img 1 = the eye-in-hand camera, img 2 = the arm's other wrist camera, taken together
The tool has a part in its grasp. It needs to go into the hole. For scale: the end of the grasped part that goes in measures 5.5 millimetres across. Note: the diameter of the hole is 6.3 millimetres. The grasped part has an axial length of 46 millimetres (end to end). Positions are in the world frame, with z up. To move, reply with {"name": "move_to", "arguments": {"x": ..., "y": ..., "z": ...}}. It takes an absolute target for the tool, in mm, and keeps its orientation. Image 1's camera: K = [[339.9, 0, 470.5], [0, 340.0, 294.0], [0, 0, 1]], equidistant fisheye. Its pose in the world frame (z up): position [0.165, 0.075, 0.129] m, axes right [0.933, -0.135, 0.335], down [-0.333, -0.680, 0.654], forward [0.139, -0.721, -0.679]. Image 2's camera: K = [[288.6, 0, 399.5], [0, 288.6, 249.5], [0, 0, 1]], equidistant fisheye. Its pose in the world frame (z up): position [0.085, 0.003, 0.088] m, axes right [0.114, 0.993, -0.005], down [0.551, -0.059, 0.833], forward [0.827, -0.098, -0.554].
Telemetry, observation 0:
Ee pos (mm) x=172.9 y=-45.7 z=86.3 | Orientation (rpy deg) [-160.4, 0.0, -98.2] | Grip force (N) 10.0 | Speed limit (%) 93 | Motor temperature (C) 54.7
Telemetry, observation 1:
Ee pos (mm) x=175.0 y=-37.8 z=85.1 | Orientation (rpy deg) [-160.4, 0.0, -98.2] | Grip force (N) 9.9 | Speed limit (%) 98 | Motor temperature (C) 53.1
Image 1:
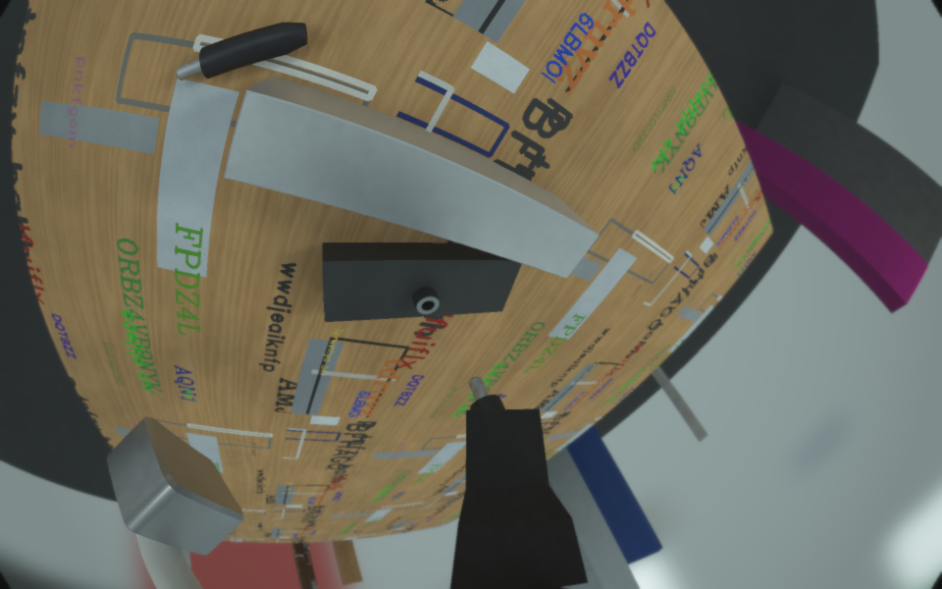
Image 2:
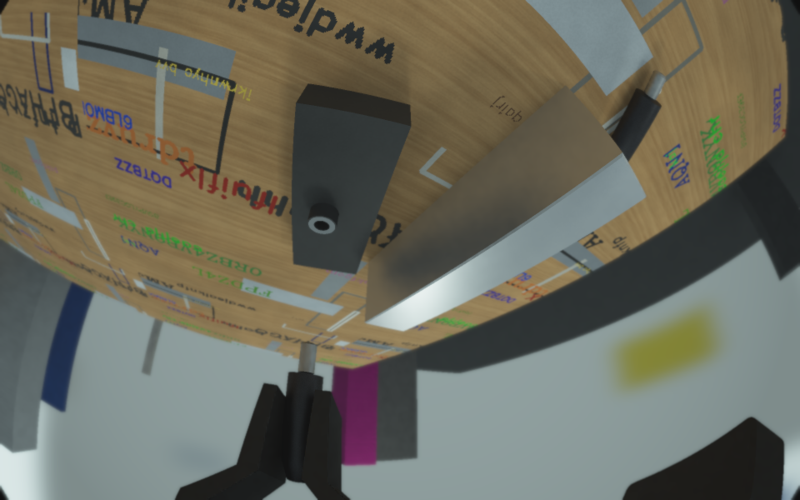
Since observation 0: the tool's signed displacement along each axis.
x=2.1 y=7.9 z=-1.2
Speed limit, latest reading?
98%
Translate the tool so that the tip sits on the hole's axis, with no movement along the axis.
{"name": "move_to", "arguments": {"x": 168.5, "y": -37.3, "z": 85.1}}
